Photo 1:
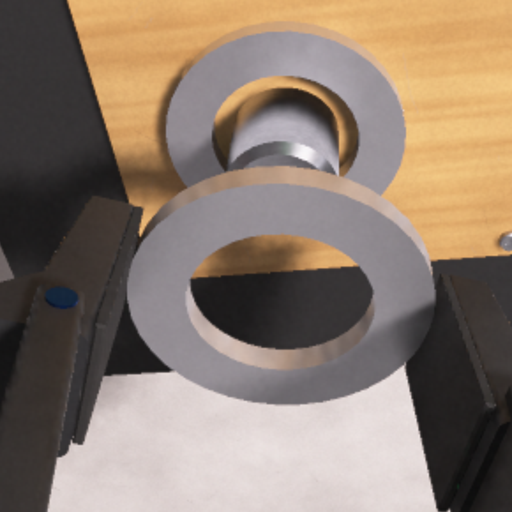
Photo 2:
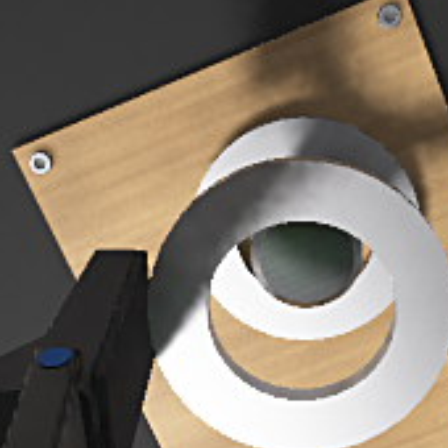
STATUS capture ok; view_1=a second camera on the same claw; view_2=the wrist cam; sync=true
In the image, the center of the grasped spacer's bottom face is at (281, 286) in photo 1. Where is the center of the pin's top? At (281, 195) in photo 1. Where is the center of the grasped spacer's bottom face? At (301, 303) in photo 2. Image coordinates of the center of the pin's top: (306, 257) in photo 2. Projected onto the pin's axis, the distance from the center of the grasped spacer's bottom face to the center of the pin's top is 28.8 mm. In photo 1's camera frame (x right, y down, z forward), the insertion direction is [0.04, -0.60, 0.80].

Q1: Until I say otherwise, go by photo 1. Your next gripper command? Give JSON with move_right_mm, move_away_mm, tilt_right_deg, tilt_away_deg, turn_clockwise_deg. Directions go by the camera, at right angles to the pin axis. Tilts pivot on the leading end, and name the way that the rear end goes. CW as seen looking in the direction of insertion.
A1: {"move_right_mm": -1.3, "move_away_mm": 0.1, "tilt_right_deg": 0, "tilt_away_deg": -1, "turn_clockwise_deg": 0}
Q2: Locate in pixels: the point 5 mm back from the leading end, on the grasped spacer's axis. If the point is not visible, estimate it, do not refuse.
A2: (280, 305)
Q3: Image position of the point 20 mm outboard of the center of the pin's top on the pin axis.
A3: (277, 255)
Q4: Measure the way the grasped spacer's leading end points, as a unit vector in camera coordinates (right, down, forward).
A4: [0.04, -0.61, 0.79]
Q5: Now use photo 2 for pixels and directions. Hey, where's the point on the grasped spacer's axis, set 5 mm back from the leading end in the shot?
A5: (301, 312)
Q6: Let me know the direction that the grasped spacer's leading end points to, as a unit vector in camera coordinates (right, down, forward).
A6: [0.00, -0.22, 0.97]
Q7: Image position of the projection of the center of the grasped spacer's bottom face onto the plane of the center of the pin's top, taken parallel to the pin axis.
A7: (301, 258)
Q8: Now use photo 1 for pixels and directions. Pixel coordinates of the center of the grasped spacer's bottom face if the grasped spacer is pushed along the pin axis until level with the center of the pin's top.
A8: (287, 195)
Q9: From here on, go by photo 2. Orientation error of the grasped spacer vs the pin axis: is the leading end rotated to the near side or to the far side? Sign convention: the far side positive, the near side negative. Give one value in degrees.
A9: +1
